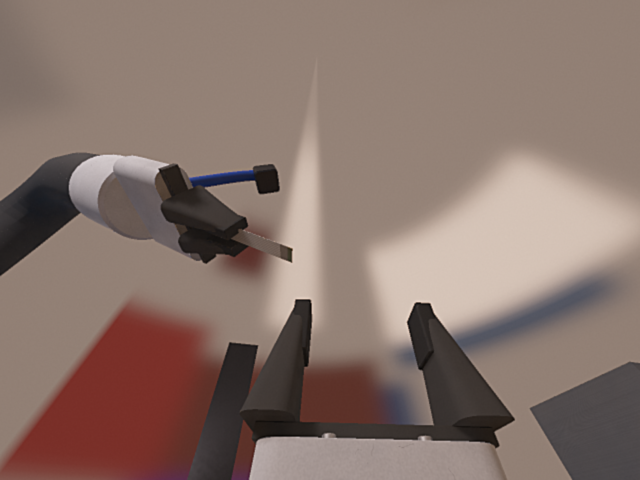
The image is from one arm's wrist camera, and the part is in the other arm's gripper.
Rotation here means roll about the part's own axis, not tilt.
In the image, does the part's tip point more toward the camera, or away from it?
toward
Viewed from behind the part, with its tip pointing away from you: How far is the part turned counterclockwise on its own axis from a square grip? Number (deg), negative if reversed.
13
